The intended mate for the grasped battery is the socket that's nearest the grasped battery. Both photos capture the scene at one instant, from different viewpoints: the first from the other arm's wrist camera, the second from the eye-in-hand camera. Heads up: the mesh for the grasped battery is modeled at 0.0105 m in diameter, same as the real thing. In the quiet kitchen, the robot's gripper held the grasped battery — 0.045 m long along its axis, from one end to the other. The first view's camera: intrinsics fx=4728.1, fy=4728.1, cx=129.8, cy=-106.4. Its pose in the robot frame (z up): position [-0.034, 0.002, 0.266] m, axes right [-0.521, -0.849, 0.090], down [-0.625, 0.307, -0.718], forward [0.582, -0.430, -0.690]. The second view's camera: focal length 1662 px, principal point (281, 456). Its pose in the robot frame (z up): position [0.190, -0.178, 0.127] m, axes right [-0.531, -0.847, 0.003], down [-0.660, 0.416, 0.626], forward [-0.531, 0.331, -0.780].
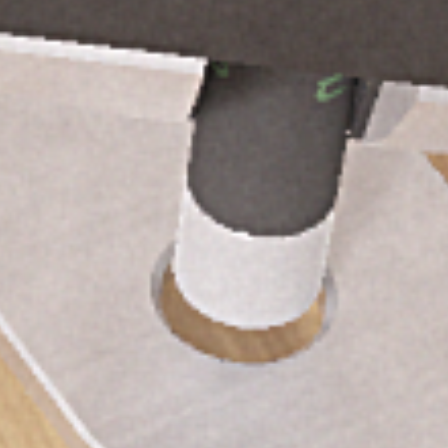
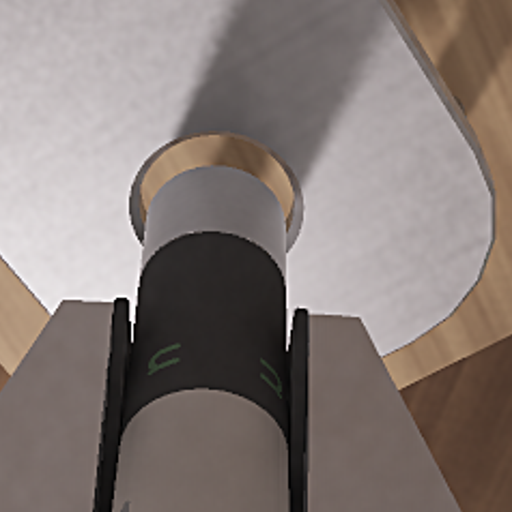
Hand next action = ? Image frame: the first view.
It's lined up and straight, so push it straight in.
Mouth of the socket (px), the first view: (244, 291)
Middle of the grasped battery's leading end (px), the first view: (247, 274)
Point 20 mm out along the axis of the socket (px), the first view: (275, 96)
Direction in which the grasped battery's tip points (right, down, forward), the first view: [-0.09, 0.72, 0.69]
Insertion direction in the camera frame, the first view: [-0.09, 0.72, 0.69]
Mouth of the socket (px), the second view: (216, 209)
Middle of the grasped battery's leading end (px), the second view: (215, 224)
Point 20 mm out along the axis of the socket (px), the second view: (208, 361)
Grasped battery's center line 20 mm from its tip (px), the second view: (207, 380)
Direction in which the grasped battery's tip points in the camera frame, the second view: [0.00, -0.63, 0.78]
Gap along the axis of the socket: 1.9 mm
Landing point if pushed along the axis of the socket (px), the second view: (216, 211)
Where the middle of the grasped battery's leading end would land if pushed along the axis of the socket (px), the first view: (244, 293)
